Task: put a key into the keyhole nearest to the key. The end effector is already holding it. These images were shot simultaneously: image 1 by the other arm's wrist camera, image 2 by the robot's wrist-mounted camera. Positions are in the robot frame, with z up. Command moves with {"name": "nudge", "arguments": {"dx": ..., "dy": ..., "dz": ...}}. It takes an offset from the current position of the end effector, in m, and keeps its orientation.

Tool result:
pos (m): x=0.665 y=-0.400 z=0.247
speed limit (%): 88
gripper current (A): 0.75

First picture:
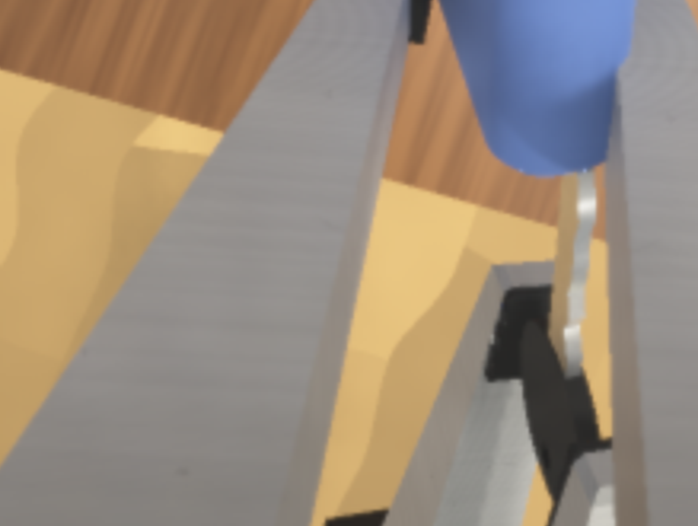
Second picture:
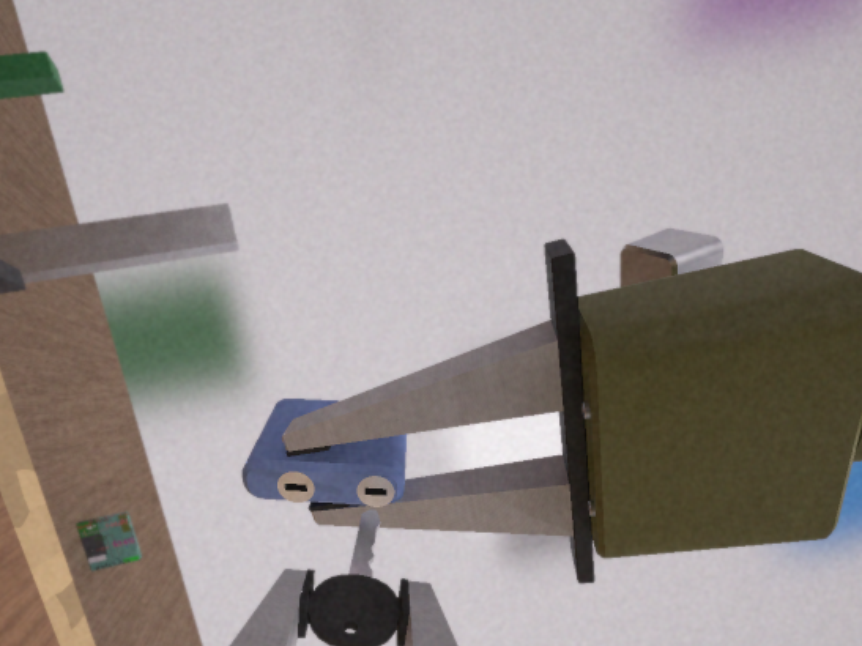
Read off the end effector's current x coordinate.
0.665 m
